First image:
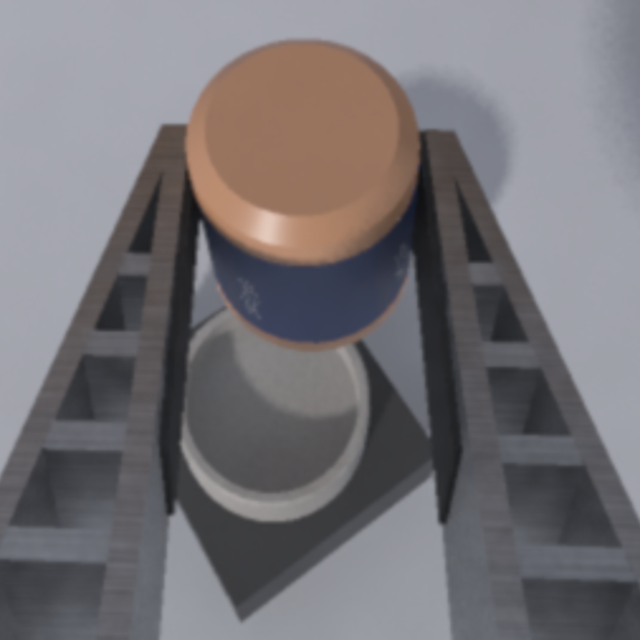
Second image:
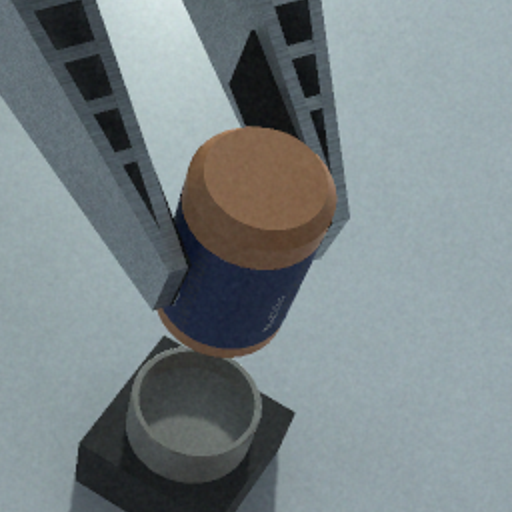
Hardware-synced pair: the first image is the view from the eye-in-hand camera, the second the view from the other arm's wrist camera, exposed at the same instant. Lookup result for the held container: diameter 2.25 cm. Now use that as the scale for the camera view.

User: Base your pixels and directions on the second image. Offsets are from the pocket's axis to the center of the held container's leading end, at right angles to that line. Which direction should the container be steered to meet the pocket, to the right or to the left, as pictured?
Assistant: It should be steered to the right.

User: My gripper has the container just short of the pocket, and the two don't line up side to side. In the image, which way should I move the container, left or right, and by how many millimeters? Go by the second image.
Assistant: Right, 1.2 mm

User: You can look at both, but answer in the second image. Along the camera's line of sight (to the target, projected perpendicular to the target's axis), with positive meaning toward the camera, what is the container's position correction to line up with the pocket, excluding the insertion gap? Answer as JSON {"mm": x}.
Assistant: {"mm": -7.3}

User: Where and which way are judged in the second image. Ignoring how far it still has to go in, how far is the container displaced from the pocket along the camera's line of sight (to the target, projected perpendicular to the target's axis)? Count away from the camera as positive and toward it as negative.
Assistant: -7.3 mm

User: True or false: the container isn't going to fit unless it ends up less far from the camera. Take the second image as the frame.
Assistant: False

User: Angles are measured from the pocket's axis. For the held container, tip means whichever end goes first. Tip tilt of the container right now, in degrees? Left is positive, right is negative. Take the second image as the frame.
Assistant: +3°
